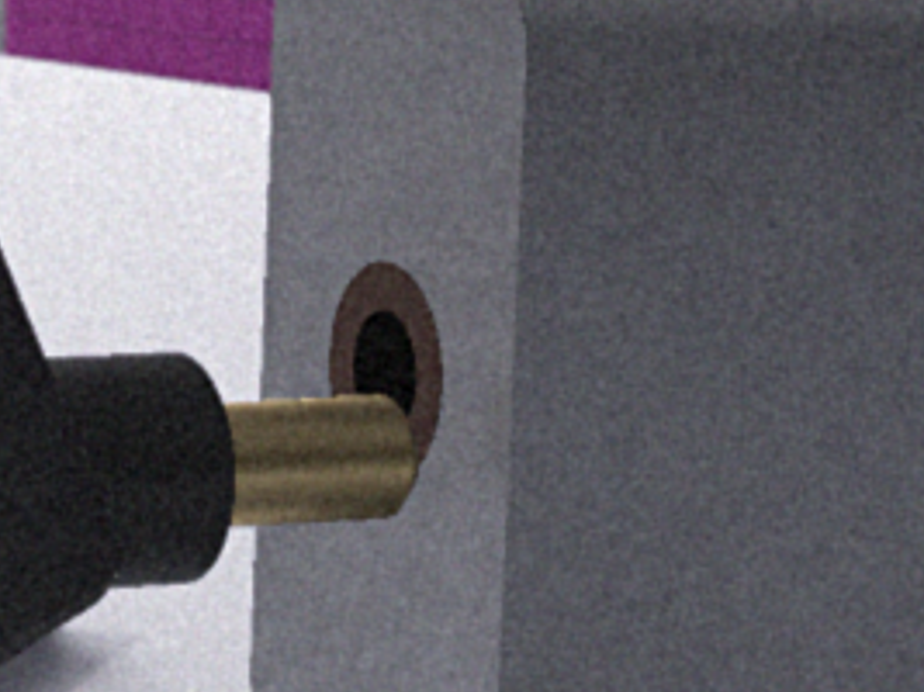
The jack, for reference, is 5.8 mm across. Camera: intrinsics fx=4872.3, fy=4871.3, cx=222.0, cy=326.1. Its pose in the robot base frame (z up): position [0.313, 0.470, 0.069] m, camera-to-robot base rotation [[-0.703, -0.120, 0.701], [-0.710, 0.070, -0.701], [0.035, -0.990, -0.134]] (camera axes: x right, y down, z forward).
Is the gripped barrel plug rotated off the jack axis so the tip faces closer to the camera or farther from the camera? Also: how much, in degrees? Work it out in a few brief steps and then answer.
If it were straight, the gripped barrel plug would be seen about 59° from end-on
It's seen about 59° from end-on
Its rear end leans 59 - 59 = 0°
So: 0°
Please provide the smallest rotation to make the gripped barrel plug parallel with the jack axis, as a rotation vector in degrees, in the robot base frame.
[0, 0, 0]
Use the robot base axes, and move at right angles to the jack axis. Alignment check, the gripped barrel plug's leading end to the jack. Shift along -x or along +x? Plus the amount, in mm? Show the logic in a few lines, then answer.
Move down in the image ≈ -3.8 mm, along [-0.17, 0.05, -0.98]
Move farther from the camera ≈ 6.7 mm, along [0.95, -0.27, -0.17]
x: -3.8 × -0.17 + 6.7 × 0.95 = 7.0 mm
So: 7.0 mm +x
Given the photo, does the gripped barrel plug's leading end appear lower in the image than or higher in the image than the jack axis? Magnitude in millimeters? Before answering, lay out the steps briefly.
Tip at [397, 456], jack at [385, 371]
Gap along the axis ≈ 3.5 mm
Pushed straight in, it lands at [464, 452]
Its miss has a component of 84.2 px down in the image
Scale that way ≈ 21.99 px/mm
Offset = 84.2 / 21.99 = 3.8 mm
So: 3.8 mm lower
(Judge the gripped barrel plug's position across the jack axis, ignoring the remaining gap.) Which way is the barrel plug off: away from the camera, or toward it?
toward
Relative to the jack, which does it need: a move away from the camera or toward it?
away
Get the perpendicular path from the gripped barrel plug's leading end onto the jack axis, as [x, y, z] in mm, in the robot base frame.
[6.9, -2.0, 2.6]
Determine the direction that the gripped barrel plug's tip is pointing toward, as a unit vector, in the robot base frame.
[-0.28, -0.96, 0.00]
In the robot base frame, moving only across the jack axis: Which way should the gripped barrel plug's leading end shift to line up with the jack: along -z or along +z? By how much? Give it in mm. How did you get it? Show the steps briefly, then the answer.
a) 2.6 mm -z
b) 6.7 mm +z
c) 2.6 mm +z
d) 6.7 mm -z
Move down in the image ≈ -3.8 mm, along [-0.17, 0.05, -0.98]
Move farther from the camera ≈ 6.7 mm, along [0.95, -0.27, -0.17]
z: -3.8 × -0.98 + 6.7 × -0.17 = 2.6 mm
So: c
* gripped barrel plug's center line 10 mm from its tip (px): [199, 466]
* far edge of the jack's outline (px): [353, 374]
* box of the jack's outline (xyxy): [353, 308, 417, 435]
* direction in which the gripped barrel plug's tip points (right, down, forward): [0.88, -0.03, 0.48]
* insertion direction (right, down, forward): [0.88, -0.03, 0.48]
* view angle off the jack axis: 60°
